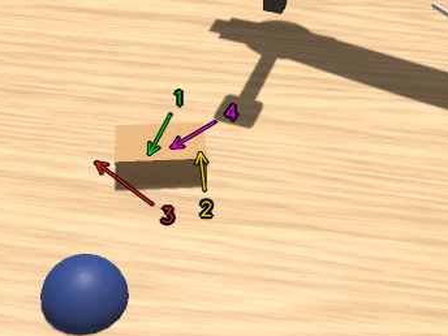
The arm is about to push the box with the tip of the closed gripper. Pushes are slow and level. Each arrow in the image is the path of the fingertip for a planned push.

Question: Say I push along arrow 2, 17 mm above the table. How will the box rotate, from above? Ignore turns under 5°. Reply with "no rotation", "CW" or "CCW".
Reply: CCW
